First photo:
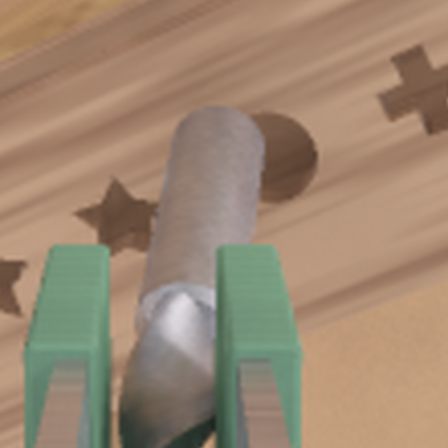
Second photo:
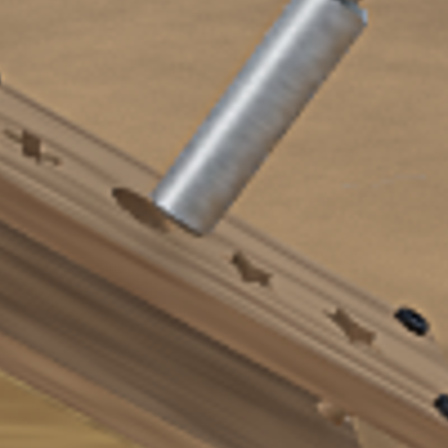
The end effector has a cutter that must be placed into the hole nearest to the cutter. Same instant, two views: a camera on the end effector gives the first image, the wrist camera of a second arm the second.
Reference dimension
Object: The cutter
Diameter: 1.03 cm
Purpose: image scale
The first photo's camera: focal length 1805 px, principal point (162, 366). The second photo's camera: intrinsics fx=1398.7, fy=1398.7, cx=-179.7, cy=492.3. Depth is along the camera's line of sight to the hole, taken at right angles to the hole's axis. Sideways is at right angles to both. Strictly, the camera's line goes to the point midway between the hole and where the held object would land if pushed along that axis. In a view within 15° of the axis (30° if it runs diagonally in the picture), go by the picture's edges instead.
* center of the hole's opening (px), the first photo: (268, 158)
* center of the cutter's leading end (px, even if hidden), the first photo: (218, 141)
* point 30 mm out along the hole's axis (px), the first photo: (242, 271)
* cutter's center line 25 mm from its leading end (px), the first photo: (197, 266)
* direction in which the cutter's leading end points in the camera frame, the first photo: [0.11, -0.60, 0.79]
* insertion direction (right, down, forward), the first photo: [0.14, -0.47, 0.87]
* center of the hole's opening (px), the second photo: (143, 209)
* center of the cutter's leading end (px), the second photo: (175, 220)
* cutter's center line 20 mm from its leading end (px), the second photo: (263, 101)
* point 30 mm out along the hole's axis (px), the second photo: (269, 32)
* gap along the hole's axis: 2.6 mm
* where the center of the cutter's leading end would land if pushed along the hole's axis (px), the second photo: (165, 234)
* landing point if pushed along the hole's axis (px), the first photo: (221, 133)

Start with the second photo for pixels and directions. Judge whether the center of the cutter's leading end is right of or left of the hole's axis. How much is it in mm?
4.8 mm right

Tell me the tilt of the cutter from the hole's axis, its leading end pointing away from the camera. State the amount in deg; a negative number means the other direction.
-9

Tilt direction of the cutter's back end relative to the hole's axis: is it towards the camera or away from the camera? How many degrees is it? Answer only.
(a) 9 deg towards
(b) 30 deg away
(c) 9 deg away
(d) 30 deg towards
c

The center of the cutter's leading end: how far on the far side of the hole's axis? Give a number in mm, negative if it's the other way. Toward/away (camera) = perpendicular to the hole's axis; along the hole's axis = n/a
-3.8

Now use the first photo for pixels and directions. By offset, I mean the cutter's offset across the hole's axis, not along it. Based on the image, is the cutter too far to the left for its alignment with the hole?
Yes

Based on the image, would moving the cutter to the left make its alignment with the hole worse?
Yes
